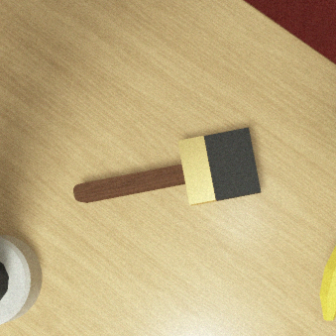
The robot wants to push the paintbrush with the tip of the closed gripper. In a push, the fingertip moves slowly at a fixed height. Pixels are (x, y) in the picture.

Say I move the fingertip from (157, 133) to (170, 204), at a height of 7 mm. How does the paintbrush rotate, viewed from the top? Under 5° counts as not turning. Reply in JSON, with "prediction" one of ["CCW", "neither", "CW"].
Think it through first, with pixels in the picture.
In the picture, it goes mostly down.
The center of mass is at (189, 173).
The push's line passes left of the center of mass.
Pushing down, left of the center of mass, turns it counterclockwise.
Answer: {"prediction": "CCW"}
